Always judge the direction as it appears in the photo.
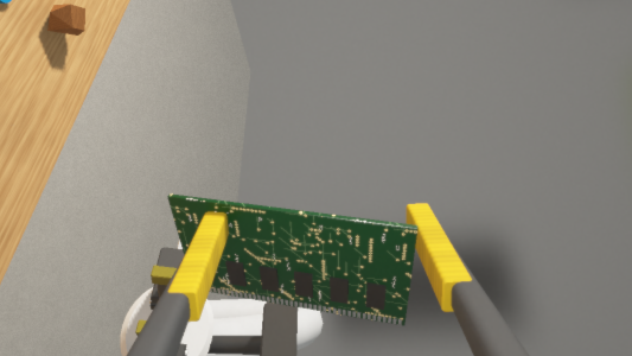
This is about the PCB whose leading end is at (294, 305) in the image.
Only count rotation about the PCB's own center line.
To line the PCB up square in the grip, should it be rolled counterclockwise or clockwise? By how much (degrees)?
counterclockwise, 12°

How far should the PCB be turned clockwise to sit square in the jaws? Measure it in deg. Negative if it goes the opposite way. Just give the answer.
-12
